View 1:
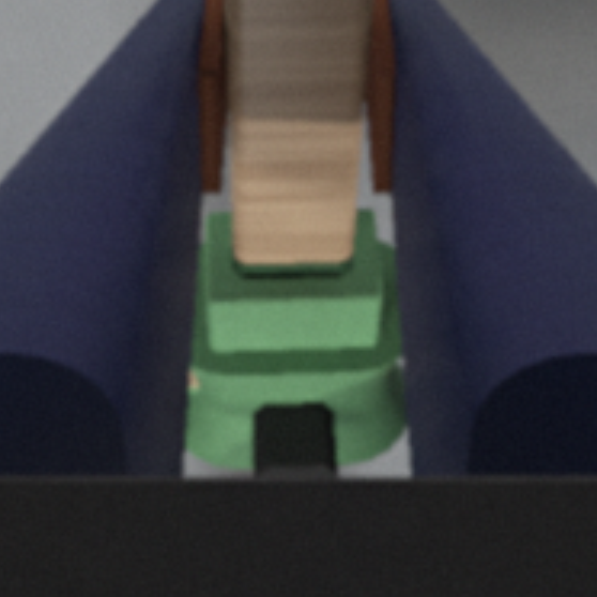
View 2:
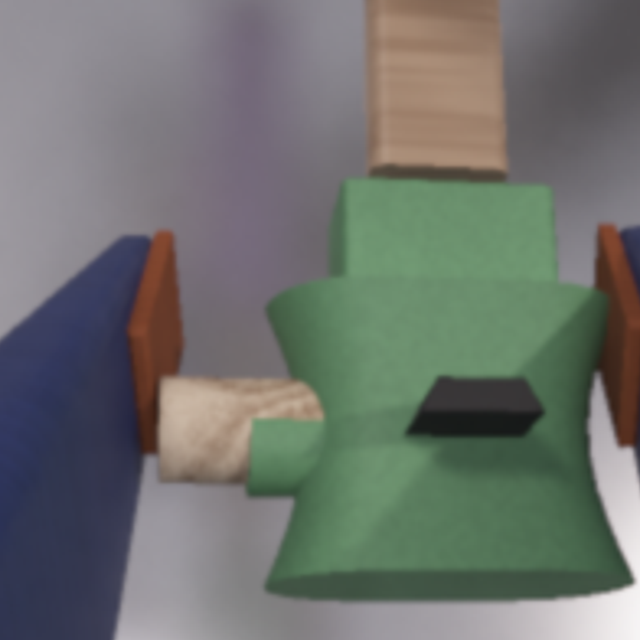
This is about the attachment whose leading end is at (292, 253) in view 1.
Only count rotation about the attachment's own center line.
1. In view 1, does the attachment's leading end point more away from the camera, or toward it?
toward
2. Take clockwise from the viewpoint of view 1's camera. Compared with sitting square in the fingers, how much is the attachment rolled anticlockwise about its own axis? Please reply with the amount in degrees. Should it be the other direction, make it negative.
8.7
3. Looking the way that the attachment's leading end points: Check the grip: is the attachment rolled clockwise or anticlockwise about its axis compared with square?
clockwise
